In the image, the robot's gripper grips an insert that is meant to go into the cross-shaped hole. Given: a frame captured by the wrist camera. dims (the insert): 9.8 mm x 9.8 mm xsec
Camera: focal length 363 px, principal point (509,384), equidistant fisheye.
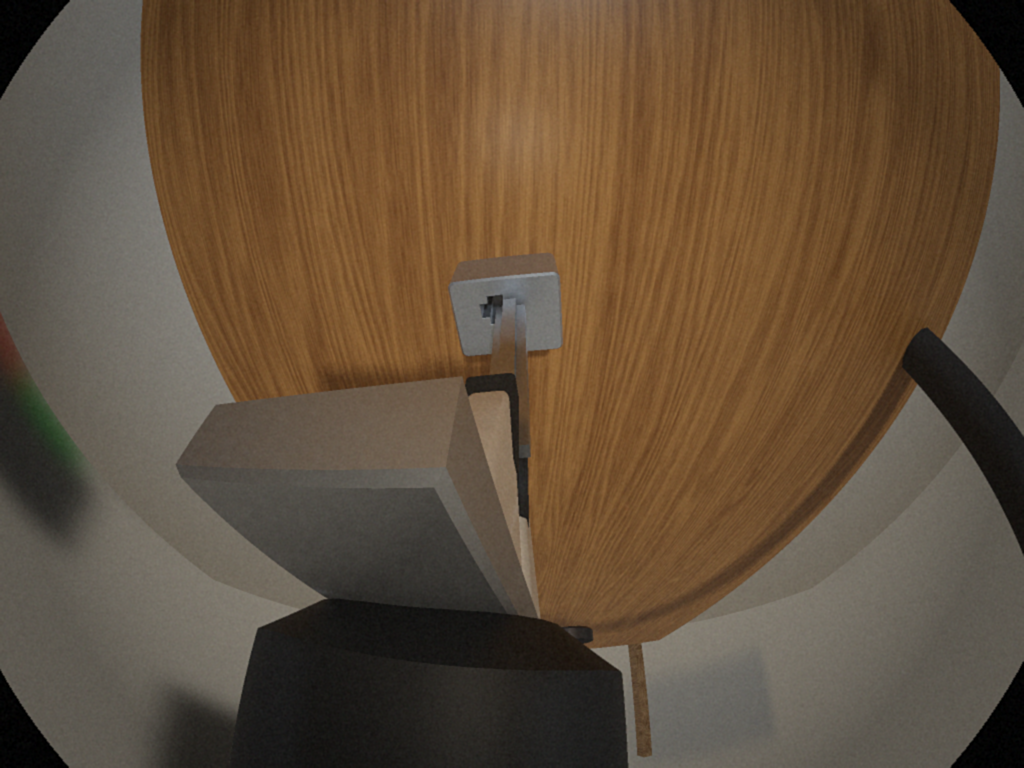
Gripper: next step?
Move the insert 5.2 mm to the left and 0.8 mm further from the camera. Then guide it straight in.
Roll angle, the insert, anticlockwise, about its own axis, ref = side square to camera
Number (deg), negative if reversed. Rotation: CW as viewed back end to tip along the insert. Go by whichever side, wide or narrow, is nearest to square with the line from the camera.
+10
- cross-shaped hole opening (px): (496,310)
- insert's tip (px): (511,311)
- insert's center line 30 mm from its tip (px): (509,361)
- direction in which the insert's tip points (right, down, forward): [0.02, -0.64, 0.77]
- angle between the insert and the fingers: 0°
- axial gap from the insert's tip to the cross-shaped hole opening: 1.7 mm
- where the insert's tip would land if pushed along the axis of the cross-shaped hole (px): (511,309)
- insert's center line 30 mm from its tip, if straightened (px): (509,360)
